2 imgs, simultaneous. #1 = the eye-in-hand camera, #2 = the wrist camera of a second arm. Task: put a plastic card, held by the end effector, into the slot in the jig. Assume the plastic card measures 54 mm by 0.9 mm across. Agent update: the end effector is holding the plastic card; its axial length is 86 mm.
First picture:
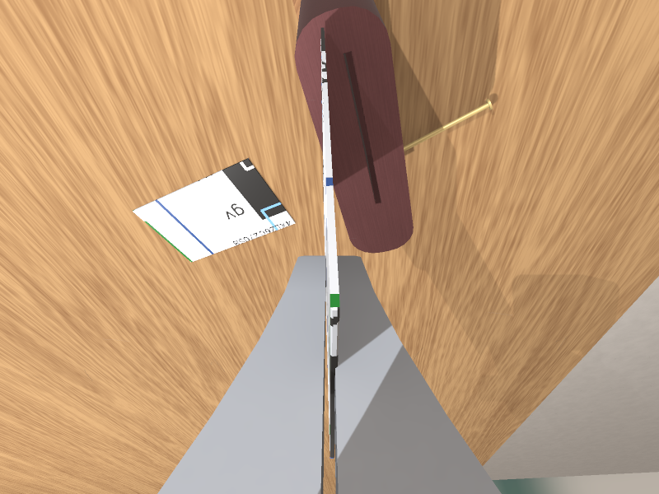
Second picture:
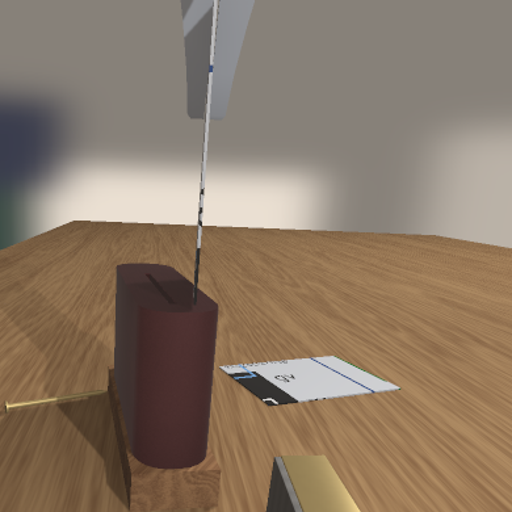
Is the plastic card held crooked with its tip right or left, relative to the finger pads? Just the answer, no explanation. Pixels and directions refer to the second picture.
right
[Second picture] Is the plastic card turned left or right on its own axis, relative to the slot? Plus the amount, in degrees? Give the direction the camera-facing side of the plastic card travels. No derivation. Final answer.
left, 15°
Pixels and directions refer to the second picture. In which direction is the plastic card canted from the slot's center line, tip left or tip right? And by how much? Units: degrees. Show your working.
Tip at (195, 288)
50 mm back along its center line: (205, 142)
If it were straight, that would be at (205, 142)
The difference has a component of 0.0 px left
At about 3.0 px/mm, that's 0.0 / 3.0 = 0.0 mm
Its back end leans asin(0.0 / 50) = 0° that way
=> 0°
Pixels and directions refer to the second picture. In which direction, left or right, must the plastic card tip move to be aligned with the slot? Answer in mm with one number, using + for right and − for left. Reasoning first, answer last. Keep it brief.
Tip at (195, 288), slot at (158, 286)
Gap along the axis ≈ 1.4 mm
Pushed straight in, it lands at (194, 292)
Its miss has a component of 36.6 px right
Scale that way ≈ 2.7 px/mm
Offset = 36.6 / 2.7 = 13.6 mm
=> -13.6
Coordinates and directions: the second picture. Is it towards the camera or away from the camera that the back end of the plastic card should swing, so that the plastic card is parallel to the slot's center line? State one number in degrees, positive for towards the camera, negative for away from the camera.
0
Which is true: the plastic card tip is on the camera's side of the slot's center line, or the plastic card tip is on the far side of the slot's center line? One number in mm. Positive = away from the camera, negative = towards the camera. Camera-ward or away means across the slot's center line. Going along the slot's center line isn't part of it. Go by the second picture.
-6.8
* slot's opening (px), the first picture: (365, 140)
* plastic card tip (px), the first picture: (323, 125)
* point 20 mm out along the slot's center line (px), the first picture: (372, 176)
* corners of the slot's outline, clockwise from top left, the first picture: (343, 54), (351, 52), (381, 202), (375, 203)
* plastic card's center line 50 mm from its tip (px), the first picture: (327, 238)
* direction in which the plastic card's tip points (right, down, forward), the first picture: [-0.03, -0.73, 0.69]
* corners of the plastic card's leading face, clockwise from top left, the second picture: (194, 276), (196, 276), (196, 304), (193, 304)
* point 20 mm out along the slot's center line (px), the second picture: (161, 233)
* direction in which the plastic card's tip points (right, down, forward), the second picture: [-0.04, 0.97, 0.26]
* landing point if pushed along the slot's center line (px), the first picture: (323, 122)
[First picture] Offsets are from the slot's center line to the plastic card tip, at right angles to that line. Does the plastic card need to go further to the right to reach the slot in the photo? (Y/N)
Y
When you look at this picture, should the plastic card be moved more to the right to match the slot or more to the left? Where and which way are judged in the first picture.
right
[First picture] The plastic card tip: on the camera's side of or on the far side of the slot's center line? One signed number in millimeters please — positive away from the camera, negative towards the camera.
-8.2
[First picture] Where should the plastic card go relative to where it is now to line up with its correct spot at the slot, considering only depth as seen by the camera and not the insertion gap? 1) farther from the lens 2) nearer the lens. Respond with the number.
1
